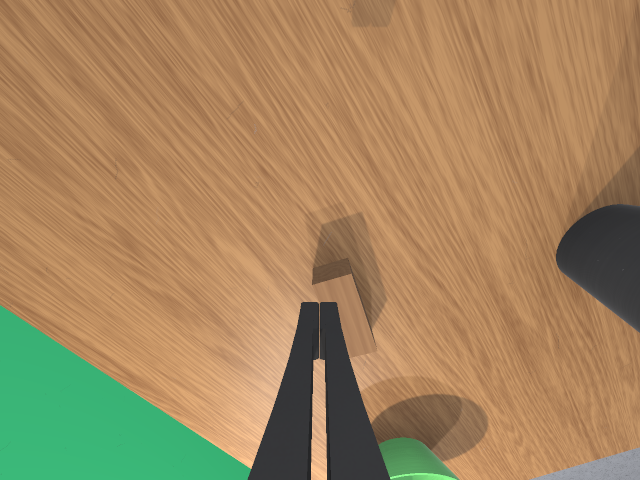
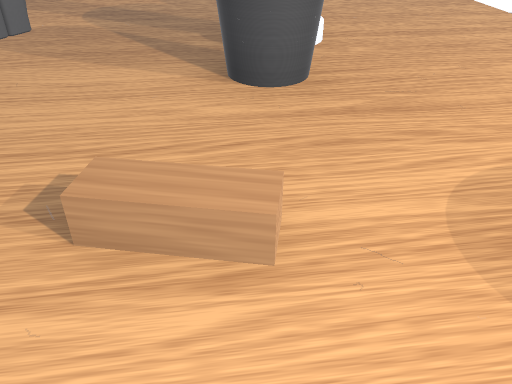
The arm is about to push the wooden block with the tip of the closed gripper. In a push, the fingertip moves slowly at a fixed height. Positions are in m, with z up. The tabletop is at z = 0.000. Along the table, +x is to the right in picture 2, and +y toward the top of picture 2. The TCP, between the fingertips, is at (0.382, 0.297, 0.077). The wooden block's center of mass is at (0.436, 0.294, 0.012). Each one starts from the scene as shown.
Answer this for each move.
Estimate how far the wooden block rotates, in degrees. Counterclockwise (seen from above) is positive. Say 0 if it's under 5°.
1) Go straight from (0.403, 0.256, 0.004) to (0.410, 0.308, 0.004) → -41
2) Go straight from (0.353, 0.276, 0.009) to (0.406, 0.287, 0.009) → 0
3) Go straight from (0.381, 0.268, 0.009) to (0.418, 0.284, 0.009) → -16
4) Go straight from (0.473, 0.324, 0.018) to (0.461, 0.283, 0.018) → -35
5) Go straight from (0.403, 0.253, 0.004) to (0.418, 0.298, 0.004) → -31
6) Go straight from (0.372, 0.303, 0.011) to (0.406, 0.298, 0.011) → 0
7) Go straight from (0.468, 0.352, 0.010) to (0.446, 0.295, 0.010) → -22
